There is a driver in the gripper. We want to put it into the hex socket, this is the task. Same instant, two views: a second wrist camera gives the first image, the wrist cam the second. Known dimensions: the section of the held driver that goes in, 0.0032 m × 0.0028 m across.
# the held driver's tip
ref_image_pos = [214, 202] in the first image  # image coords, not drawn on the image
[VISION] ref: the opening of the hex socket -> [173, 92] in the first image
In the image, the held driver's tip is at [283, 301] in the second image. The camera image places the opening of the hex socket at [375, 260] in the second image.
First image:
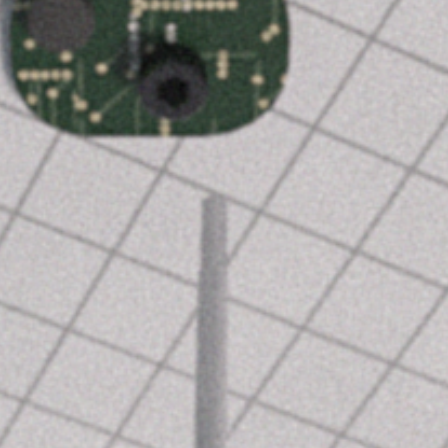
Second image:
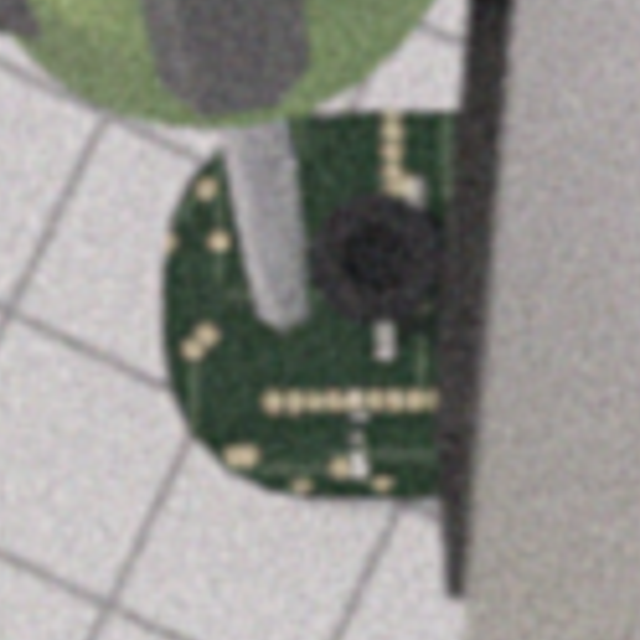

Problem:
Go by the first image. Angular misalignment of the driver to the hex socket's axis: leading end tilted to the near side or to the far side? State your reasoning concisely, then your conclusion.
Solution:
If it were straight, the driver would be seen about 34° from end-on
It's seen about 48° from end-on
Its back end leans 48 - 34 = 14° to the far side, so its leading end points to the near side
Answer: Near side
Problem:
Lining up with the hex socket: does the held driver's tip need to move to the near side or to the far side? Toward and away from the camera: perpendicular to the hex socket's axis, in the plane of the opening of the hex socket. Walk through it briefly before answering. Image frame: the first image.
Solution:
Leading end at [214, 202], hex socket at [173, 92]
Gap along the axis ≈ 25.4 mm
Pushed straight in, it lands at [205, 84]
Its miss has a component of 5.9 px to the near side
Scale that way ≈ 7.29 px/mm
Offset = 5.9 / 7.29 = 0.8 mm
Answer: Far side
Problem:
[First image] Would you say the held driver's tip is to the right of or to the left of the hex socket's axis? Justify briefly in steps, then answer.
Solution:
Leading end at [214, 202], hex socket at [173, 92]
Gap along the axis ≈ 25.4 mm
Pushed straight in, it lands at [205, 84]
Its miss has a component of 32.5 px right
Scale that way ≈ 8.46 px/mm
Offset = 32.5 / 8.46 = 3.8 mm
Answer: Right
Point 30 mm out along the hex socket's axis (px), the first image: [180, 235]
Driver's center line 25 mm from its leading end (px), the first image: [211, 389]
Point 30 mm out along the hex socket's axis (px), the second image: [344, 286]
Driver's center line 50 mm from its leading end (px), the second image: [249, 100]
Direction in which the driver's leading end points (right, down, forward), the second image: [-0.07, 0.30, 0.95]
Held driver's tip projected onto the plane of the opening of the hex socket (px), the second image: [315, 277]
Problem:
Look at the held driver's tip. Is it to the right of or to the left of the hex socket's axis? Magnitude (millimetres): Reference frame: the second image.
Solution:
Left, 3.8 mm
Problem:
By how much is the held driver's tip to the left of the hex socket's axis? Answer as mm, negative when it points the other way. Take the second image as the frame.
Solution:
3.8
